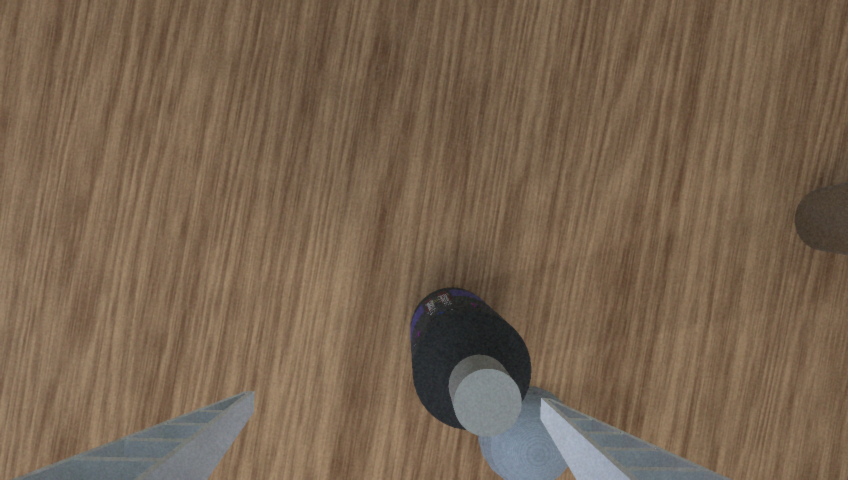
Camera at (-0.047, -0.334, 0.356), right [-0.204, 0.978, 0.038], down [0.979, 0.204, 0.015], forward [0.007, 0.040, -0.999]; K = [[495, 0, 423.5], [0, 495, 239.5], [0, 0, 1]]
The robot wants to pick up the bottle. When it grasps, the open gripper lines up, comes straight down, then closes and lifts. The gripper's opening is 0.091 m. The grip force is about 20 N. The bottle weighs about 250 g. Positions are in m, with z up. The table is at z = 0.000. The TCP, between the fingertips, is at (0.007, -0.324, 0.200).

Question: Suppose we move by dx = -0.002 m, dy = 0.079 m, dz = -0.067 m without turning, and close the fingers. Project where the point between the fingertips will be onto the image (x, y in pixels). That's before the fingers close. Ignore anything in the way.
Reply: (569, 383)

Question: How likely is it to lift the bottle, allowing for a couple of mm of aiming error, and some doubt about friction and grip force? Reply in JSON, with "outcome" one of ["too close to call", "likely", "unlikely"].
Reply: {"outcome": "unlikely"}

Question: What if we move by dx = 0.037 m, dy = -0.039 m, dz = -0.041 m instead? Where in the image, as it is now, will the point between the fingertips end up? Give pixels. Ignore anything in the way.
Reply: (284, 440)

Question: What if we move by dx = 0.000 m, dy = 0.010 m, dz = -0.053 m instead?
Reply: (423, 365)
